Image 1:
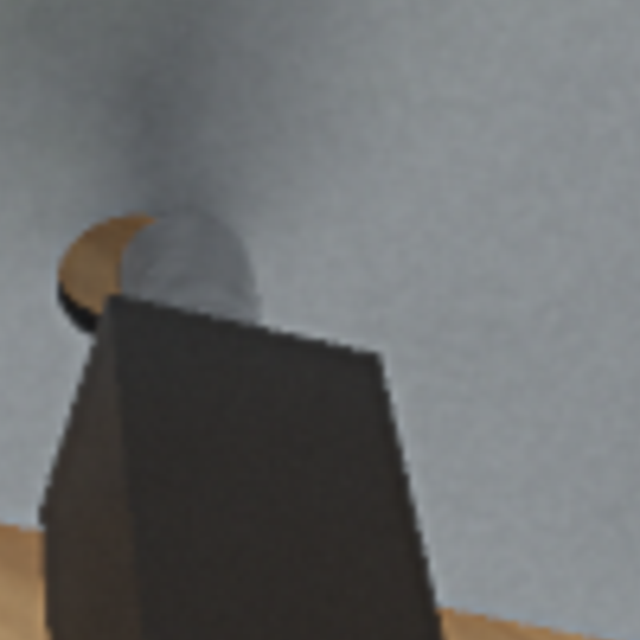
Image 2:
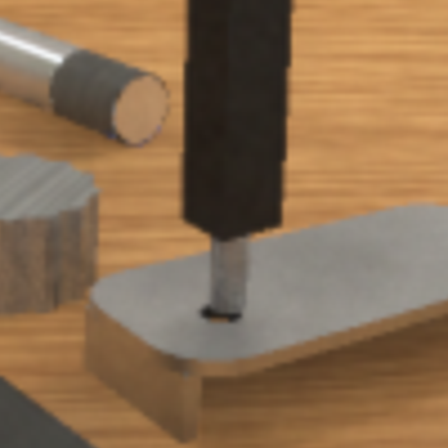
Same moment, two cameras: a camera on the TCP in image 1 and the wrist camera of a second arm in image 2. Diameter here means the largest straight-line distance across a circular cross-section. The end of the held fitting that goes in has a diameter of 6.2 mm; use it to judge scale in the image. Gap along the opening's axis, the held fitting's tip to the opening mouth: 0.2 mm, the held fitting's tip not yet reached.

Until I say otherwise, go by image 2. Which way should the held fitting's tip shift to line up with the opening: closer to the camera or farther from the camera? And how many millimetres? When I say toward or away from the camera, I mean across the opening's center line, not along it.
closer, 2.4 mm

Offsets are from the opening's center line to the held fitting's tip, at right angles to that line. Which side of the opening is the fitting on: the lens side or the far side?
the far side

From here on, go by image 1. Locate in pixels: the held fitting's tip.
[185, 268]

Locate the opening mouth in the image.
[131, 281]

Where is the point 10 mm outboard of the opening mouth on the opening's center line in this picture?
[149, 391]

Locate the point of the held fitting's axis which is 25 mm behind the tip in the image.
[226, 562]

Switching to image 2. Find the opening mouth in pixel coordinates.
[221, 313]

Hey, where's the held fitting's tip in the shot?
[227, 306]

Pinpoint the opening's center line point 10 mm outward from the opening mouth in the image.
[225, 257]

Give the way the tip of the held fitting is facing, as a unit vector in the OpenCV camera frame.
[0.02, 0.94, 0.34]

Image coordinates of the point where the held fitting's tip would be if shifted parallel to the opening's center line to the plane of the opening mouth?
[226, 307]

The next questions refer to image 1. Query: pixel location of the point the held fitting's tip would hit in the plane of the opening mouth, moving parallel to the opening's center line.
[184, 266]

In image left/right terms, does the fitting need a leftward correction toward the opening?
Yes

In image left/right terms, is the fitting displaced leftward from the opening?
No

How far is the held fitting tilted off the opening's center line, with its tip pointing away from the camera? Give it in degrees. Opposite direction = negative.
1
